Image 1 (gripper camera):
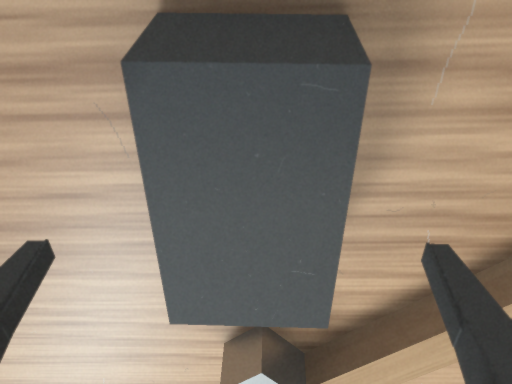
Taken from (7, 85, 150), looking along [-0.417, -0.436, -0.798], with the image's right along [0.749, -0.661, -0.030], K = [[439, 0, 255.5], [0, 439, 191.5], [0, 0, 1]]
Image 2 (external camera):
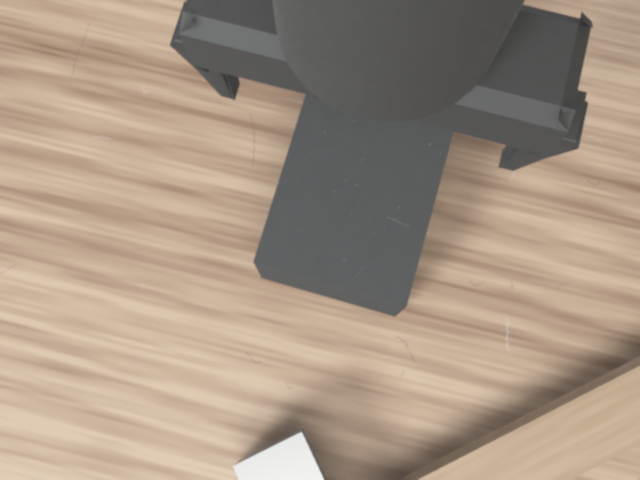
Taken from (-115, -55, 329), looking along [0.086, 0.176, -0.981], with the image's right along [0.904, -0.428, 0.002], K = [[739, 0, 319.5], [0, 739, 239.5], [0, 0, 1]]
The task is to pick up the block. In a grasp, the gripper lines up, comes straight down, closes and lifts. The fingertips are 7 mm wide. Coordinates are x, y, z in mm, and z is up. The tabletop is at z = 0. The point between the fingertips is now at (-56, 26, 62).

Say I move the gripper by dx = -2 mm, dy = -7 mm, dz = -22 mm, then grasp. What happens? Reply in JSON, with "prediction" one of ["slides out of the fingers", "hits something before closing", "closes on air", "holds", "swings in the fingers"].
{"prediction": "holds"}

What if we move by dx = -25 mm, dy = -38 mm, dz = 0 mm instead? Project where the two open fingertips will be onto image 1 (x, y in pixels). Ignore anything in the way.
(108, 343) and (411, 348)

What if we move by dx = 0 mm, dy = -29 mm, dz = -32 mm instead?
(154, 229) and (438, 231)

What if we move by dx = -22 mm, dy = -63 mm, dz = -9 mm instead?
(172, 349) and (446, 353)

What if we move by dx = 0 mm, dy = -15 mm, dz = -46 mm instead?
(134, 184) and (409, 185)

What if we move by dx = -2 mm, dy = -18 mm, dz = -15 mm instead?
(116, 248) and (434, 251)

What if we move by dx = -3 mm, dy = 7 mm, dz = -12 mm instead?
(43, 212) and (391, 214)

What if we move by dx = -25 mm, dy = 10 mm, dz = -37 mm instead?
(30, 191) and (315, 192)
